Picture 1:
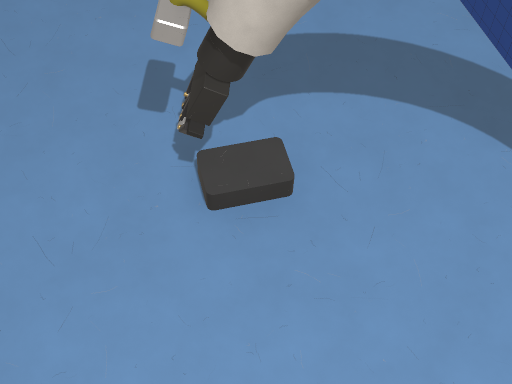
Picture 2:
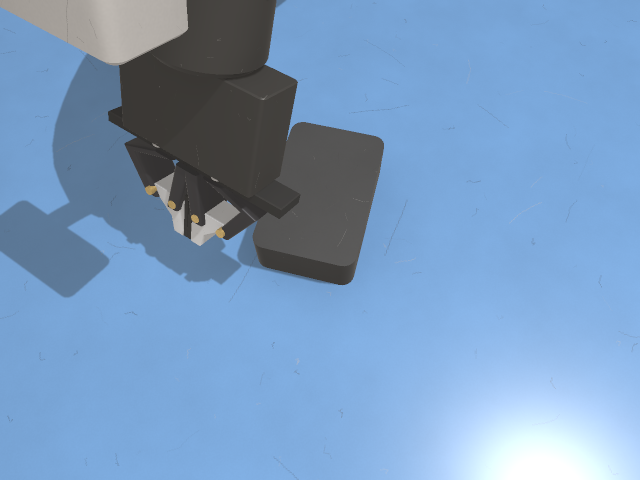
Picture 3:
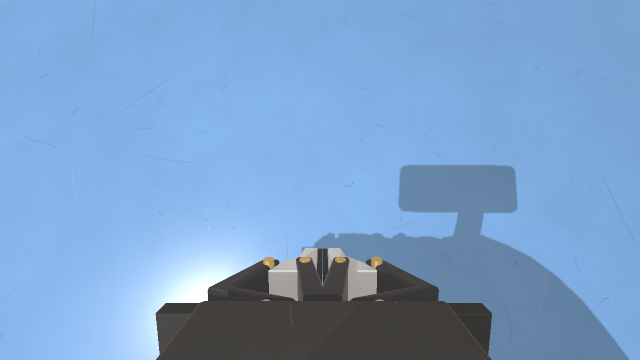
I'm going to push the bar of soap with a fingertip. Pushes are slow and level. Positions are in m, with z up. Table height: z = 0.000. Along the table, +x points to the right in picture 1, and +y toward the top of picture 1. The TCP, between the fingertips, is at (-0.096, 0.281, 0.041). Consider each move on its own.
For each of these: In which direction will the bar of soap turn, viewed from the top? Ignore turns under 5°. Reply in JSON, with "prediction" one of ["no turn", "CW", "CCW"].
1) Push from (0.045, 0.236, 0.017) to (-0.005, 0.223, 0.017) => {"prediction": "CW"}
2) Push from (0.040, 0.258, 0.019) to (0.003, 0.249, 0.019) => {"prediction": "no turn"}
